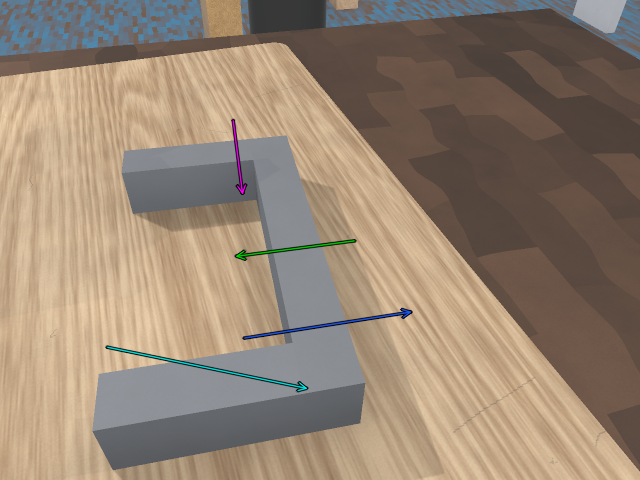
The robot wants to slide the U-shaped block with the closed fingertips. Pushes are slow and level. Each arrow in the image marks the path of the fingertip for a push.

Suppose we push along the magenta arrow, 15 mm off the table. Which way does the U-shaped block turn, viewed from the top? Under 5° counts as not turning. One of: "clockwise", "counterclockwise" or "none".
none
